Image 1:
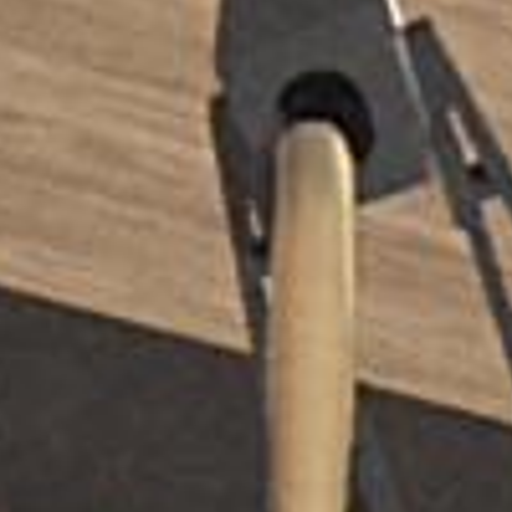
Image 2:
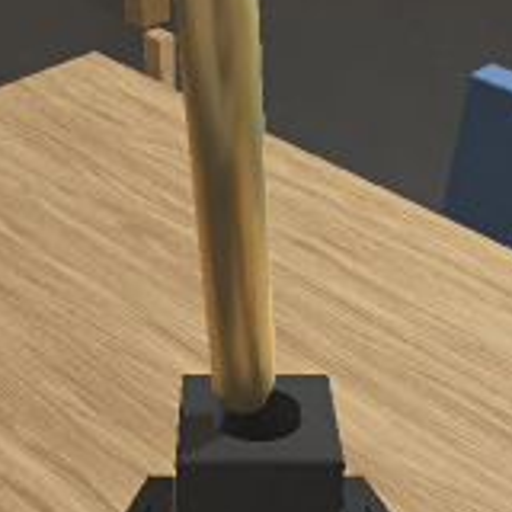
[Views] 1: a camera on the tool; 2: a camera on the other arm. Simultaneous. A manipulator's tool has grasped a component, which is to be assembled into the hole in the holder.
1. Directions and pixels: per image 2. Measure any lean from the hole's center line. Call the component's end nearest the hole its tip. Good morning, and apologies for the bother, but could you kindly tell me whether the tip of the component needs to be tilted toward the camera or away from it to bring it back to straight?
Toward

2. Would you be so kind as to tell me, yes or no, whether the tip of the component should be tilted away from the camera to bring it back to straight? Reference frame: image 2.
No

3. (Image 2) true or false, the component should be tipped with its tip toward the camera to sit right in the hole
true

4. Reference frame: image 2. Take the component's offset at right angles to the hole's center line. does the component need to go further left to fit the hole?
no

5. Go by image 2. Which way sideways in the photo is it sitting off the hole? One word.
left

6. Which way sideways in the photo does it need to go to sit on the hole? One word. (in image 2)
right

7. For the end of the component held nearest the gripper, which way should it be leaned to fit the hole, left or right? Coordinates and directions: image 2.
right

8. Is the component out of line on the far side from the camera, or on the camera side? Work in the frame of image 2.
On the camera side, 1 mm.

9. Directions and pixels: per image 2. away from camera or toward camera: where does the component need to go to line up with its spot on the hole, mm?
away from camera, 1 mm

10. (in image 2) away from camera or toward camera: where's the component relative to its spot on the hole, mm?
toward camera, 1 mm
